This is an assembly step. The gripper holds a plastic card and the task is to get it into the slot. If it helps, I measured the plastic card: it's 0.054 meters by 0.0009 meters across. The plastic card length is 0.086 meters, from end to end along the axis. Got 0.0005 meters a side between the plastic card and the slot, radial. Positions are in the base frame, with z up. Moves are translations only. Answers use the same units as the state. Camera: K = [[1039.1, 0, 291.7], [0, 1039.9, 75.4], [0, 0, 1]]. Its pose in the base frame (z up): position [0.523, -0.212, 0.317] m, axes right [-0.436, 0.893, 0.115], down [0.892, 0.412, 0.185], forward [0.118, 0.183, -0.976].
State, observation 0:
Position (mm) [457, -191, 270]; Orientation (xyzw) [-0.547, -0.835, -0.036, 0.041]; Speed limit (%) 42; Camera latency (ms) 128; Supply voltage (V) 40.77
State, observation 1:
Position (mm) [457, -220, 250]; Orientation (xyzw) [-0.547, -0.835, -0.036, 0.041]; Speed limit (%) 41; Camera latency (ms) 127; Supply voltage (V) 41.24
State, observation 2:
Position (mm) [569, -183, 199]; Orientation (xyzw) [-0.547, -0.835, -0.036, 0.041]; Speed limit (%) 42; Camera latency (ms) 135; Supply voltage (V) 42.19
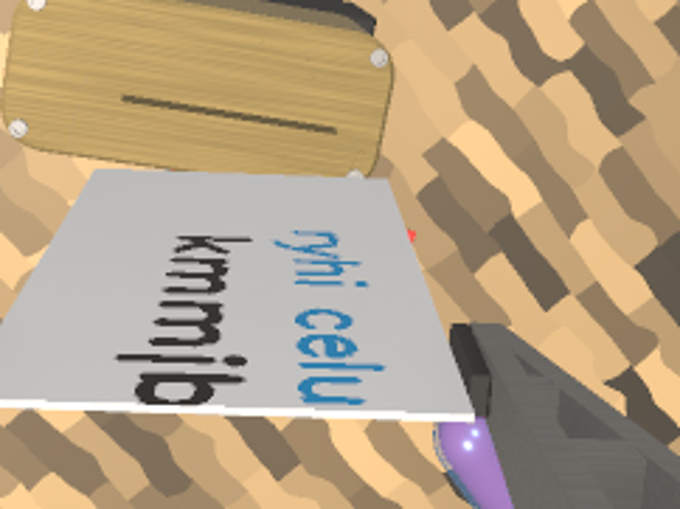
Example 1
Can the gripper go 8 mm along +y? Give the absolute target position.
[569, -175, 199]
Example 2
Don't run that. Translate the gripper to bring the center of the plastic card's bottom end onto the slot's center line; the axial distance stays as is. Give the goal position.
[572, -179, 199]
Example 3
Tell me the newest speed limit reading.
42%
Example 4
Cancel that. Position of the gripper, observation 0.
[457, -191, 270]
